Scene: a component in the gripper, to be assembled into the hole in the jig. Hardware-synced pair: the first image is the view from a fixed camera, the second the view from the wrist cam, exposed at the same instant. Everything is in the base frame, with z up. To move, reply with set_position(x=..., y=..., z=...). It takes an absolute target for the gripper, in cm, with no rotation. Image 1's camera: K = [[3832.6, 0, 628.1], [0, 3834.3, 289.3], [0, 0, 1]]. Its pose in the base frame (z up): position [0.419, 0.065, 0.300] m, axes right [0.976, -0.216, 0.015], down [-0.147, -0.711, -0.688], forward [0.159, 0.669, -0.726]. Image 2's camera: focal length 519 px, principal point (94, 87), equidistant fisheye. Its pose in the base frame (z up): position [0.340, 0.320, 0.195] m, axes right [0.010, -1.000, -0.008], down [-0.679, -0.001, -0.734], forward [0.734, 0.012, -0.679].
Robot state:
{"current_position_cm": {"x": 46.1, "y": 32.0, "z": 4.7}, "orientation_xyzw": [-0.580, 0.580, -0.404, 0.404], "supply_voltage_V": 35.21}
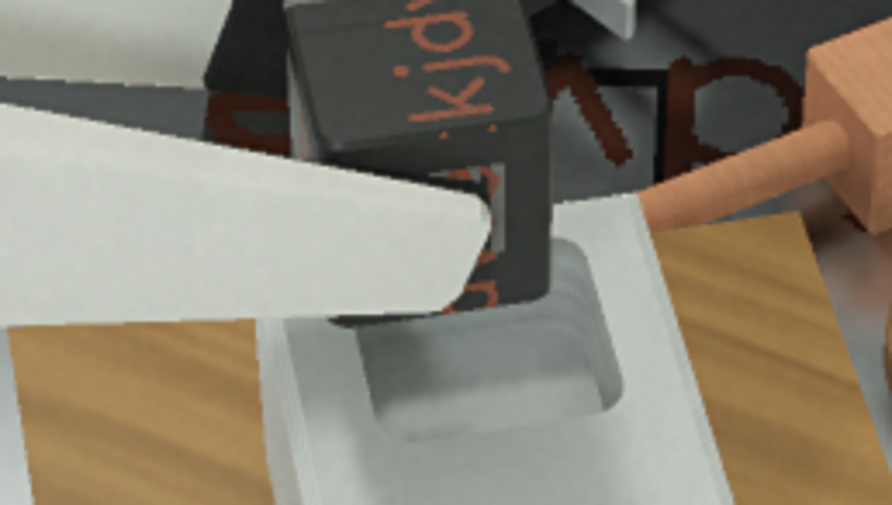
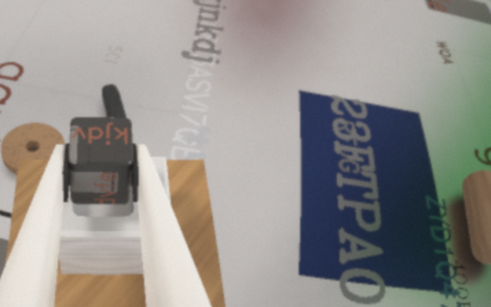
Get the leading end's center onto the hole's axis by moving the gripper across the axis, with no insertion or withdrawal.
set_position(x=46.7, y=31.9, z=4.7)
